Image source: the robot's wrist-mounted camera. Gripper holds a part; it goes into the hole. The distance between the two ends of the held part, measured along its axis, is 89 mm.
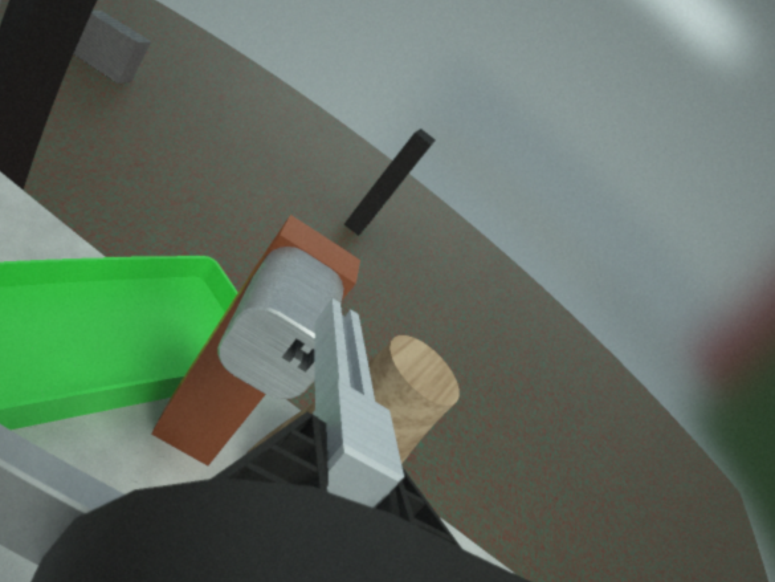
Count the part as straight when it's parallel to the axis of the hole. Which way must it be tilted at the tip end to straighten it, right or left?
right
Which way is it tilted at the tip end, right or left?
left
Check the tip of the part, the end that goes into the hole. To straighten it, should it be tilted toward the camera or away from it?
Toward the camera
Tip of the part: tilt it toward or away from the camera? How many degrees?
Toward, 12°
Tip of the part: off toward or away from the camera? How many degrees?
Away, 12°
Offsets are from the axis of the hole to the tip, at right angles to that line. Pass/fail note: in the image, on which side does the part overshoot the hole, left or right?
Right
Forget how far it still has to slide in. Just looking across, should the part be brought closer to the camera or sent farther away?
farther away
